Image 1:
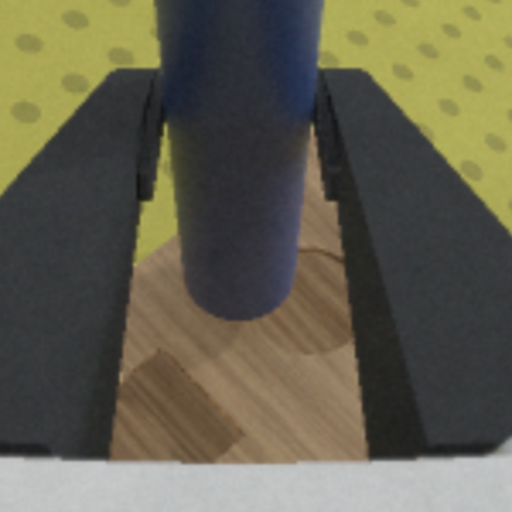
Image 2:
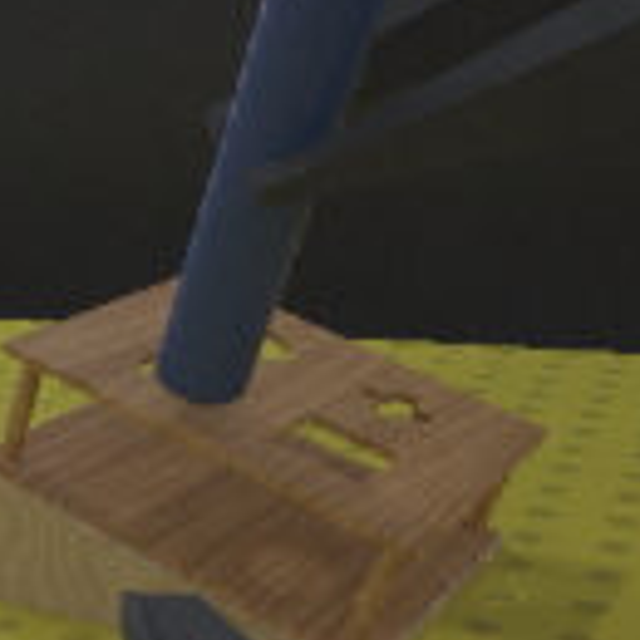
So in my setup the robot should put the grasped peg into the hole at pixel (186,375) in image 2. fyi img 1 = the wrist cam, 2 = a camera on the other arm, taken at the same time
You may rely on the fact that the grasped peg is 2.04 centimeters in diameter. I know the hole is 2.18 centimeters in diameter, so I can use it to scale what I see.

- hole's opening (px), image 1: (309, 299)
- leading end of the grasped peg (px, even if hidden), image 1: (238, 274)
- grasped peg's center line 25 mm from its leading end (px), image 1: (238, 207)
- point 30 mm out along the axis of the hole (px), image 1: (335, 230)
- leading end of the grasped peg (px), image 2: (197, 385)
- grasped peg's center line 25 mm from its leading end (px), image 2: (232, 278)
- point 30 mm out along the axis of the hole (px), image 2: (228, 247)
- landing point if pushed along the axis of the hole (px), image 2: (192, 402)
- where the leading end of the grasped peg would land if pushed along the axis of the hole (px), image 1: (237, 283)
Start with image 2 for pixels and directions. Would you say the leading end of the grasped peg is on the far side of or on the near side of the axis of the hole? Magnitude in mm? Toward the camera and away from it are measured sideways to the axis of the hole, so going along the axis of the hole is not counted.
near side, 13.4 mm
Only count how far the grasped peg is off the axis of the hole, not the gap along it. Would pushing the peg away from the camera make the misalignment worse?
No
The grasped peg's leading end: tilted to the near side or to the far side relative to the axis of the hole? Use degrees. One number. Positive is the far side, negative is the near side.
5
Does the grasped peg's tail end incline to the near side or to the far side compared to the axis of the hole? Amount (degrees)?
near side, 5°
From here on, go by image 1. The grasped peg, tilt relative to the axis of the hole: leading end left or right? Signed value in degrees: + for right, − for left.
5
